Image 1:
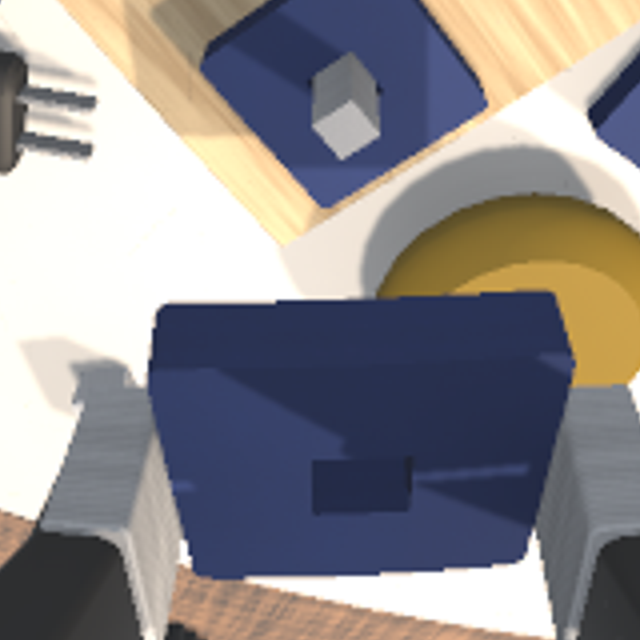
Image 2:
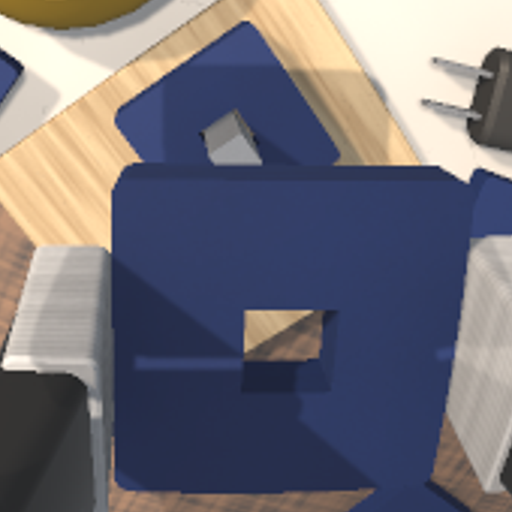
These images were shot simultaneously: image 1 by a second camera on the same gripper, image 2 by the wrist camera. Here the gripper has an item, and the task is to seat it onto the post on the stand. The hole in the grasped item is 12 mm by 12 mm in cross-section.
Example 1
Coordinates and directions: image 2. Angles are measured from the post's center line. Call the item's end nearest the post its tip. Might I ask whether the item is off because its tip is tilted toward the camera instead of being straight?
No
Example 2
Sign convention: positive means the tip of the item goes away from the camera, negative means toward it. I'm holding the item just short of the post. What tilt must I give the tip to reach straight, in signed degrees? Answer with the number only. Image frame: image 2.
-6
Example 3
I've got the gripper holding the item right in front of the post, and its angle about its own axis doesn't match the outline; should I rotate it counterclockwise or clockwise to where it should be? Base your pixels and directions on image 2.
Rotate it 36° counterclockwise.
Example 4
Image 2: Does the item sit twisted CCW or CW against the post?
It sits twisted 36° CW.
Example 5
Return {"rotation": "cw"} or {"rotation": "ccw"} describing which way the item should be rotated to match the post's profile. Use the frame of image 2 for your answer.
{"rotation": "ccw"}
